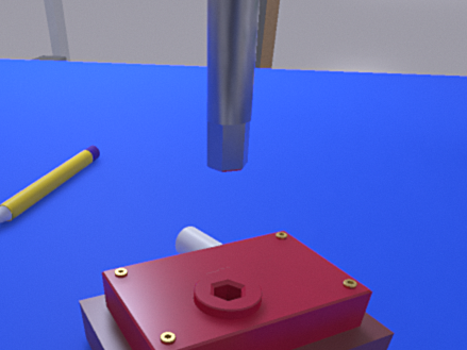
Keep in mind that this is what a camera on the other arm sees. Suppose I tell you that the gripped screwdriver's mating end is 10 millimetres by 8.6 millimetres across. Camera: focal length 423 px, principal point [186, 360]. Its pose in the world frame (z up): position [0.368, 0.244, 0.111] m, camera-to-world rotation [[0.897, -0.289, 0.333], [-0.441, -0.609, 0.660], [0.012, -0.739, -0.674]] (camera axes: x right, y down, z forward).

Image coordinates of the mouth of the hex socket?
[228, 289]
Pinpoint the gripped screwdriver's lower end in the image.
[227, 166]
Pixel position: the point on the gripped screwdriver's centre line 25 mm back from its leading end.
[232, 34]
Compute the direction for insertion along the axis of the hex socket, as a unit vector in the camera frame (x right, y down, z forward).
[-0.01, 0.74, 0.67]
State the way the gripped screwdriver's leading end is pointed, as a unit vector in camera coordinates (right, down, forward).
[0.03, 0.74, 0.67]
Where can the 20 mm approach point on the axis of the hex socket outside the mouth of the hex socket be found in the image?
[233, 230]
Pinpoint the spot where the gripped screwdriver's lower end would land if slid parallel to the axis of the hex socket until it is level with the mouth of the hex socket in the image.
[217, 306]
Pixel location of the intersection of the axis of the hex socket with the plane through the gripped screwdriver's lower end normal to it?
[240, 154]
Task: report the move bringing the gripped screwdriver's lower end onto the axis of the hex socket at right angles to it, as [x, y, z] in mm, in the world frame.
[7.5, 6.3, 0.0]
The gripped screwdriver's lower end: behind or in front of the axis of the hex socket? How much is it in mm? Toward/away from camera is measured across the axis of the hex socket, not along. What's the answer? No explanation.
In front, 9 mm
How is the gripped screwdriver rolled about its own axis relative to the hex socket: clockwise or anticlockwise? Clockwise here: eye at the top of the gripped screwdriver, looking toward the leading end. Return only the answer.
Clockwise
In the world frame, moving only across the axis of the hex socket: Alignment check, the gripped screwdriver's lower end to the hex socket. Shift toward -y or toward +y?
+y
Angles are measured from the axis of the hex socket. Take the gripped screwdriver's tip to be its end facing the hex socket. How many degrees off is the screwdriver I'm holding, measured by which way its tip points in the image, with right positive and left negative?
2.2°
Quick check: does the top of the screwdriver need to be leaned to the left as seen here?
No.
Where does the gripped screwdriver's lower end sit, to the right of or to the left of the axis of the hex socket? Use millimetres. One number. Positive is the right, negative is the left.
-3
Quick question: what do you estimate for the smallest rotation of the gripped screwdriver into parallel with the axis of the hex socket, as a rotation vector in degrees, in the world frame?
[1, 2, 0]
